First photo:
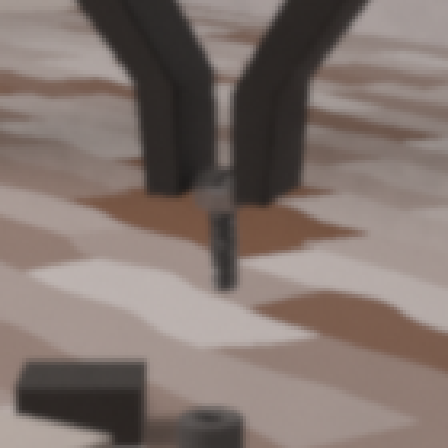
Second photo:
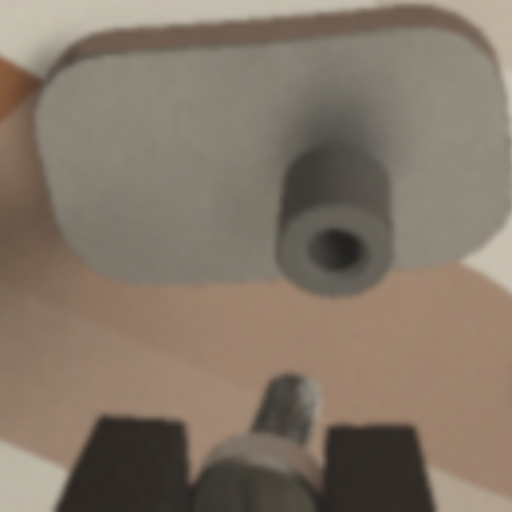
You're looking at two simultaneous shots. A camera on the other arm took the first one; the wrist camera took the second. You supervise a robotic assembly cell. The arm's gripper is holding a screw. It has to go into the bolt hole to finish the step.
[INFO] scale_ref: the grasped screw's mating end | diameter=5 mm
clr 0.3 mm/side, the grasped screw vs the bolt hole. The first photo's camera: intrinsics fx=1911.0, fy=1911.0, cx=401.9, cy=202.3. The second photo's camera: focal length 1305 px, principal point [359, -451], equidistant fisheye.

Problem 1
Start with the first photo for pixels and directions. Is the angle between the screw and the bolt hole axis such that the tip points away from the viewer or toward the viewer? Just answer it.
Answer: Away
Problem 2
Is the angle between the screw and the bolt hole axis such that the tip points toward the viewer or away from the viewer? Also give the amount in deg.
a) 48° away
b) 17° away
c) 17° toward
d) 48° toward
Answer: b
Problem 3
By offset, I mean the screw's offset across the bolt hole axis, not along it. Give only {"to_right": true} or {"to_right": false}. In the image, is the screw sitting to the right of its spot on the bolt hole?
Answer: {"to_right": true}
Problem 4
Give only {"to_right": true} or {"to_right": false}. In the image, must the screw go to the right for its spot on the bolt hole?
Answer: {"to_right": false}
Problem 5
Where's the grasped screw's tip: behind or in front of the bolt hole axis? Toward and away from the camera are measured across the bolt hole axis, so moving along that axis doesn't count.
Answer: In front
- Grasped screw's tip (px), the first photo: [225, 286]
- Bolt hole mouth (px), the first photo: [211, 415]
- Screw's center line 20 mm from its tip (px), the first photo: [221, 185]
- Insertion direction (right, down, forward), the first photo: [-0.03, 0.98, 0.20]
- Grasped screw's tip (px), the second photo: [293, 396]
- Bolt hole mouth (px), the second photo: [334, 254]
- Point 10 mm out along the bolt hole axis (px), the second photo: [332, 312]
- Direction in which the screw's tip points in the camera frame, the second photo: [0.08, 0.22, 0.97]
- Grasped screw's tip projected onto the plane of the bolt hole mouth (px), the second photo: [304, 243]
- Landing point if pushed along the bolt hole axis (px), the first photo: [223, 420]
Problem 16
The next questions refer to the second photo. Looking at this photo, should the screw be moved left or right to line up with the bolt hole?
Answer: It should be moved right.
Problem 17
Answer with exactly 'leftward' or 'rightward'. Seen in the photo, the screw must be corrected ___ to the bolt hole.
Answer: rightward
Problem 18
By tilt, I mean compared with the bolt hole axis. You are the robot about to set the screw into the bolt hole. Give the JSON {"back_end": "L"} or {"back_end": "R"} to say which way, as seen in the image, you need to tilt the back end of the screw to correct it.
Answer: {"back_end": "R"}
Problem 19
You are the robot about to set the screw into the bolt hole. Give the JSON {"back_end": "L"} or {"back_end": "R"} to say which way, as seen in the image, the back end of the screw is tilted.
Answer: {"back_end": "L"}
